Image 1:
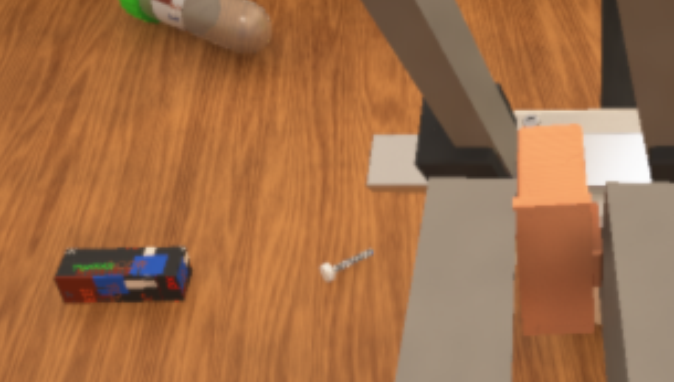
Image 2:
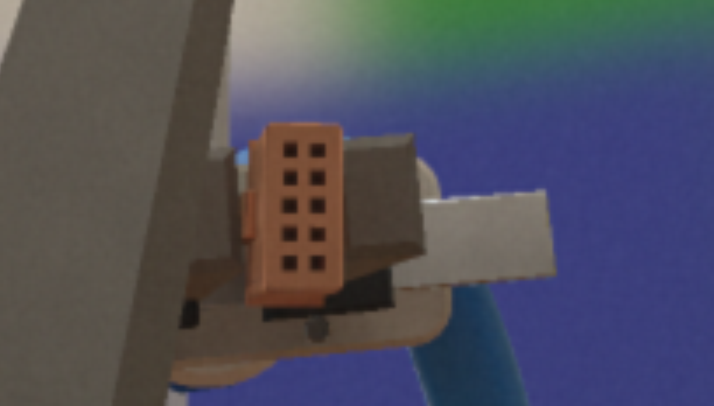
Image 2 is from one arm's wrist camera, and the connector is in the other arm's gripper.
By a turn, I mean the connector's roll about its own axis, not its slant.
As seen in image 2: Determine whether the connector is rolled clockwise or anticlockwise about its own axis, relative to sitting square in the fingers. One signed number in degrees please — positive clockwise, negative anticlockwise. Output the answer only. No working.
5

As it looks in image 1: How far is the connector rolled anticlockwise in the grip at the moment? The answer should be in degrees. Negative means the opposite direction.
5
